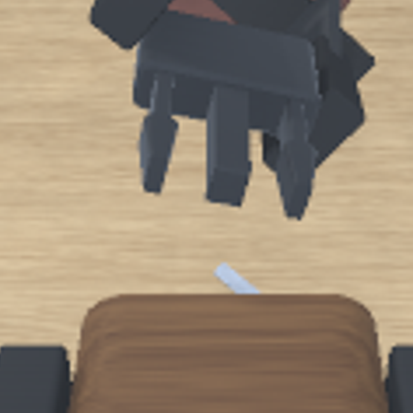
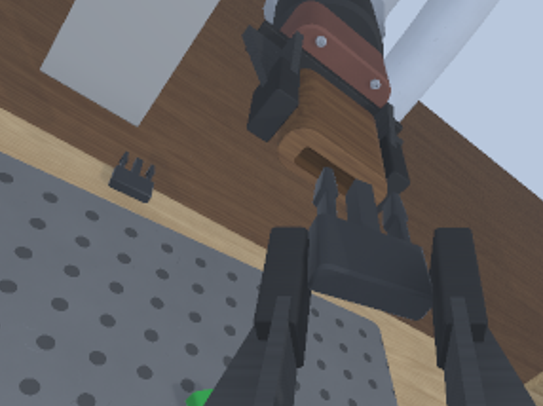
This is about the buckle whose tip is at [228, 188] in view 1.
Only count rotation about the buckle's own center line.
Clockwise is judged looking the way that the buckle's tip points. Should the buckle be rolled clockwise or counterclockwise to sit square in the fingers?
counterclockwise
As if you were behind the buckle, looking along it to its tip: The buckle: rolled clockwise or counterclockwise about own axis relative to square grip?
clockwise
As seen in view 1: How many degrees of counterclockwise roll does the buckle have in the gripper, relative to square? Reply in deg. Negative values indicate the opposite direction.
28
